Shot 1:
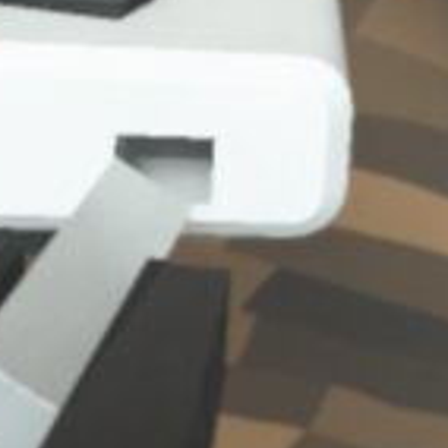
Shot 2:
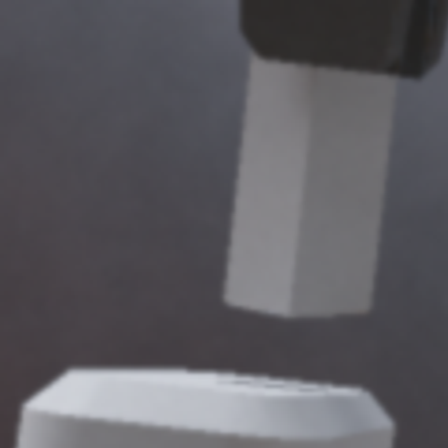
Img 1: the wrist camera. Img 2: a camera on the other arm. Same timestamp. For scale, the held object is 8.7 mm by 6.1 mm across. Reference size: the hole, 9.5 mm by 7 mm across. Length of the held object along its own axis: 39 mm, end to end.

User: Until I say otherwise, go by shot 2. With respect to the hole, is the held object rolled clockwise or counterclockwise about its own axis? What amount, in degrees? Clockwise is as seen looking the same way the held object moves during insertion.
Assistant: Clockwise, 30°

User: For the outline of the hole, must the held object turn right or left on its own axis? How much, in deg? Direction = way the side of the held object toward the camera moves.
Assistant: Right, 30°

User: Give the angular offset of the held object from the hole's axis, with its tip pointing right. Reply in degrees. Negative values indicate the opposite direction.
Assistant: 1

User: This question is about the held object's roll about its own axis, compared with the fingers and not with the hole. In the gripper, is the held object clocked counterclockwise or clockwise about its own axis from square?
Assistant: Clockwise

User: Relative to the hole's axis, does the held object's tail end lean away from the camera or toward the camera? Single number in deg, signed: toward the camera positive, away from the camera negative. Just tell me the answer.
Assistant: 8

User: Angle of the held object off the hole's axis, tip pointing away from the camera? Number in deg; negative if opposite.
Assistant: 8

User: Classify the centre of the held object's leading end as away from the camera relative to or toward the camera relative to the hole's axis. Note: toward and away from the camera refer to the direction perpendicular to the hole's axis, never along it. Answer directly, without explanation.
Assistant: Toward

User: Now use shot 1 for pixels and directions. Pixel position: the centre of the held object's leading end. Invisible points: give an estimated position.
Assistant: (136, 206)

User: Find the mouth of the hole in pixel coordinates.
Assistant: (163, 169)

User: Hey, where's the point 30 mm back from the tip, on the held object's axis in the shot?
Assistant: (38, 359)

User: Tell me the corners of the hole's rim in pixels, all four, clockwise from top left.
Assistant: (114, 133), (215, 137), (211, 205), (111, 202)

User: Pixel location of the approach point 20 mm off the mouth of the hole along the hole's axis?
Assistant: (144, 254)

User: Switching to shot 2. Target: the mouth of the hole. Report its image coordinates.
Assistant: (271, 386)

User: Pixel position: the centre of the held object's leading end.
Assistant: (298, 308)

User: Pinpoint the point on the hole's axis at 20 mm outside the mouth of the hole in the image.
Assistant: (309, 116)

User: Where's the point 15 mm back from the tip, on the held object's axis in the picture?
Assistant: (321, 102)

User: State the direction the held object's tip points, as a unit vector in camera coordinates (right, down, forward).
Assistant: [-0.12, 0.99, 0.04]

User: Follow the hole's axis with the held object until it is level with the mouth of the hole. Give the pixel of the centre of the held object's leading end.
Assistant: (287, 388)

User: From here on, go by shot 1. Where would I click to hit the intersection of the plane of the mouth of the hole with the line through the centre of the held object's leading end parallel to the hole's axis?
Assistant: (142, 184)

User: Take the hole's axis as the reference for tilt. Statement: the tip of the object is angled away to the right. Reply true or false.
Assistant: true

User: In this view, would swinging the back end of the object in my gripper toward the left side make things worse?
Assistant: Yes

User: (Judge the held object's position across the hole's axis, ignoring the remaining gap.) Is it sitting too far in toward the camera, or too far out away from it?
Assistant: Too far out away from it
